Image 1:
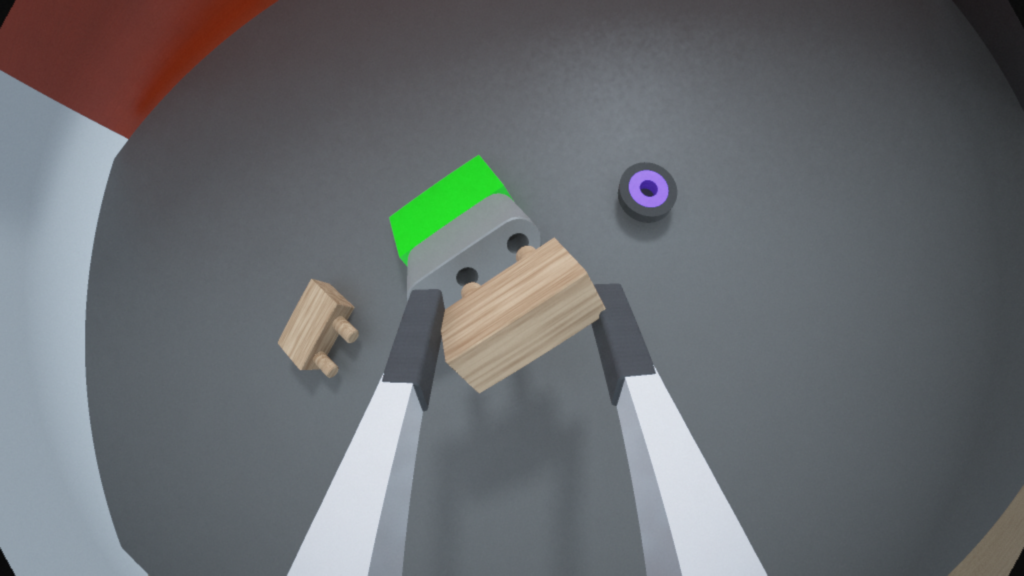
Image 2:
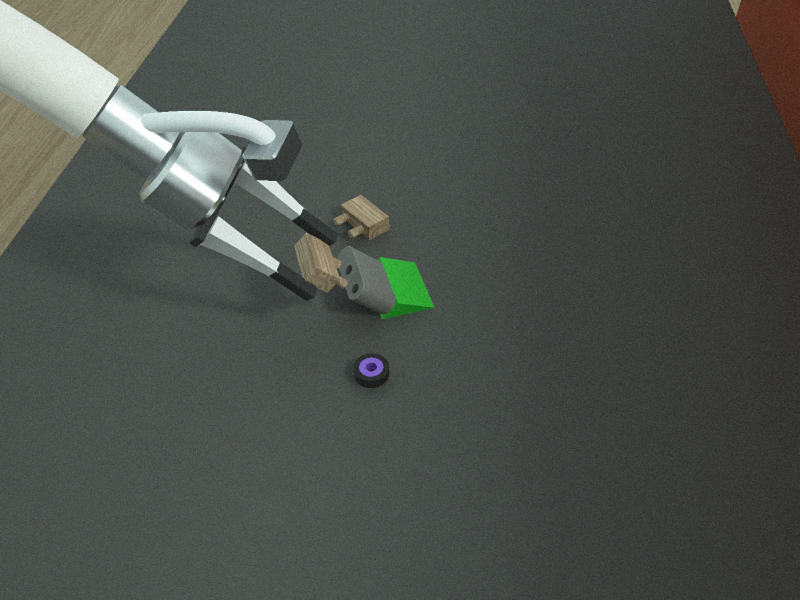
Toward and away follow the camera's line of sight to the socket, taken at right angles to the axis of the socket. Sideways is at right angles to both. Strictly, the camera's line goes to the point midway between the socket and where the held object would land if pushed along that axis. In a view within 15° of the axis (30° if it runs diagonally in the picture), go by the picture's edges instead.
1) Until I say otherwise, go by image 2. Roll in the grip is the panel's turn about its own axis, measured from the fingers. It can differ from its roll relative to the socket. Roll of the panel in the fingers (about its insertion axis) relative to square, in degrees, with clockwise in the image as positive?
-28.7°
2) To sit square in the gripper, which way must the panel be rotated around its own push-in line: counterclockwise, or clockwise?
It must be rotated clockwise, by 28.7 degrees.
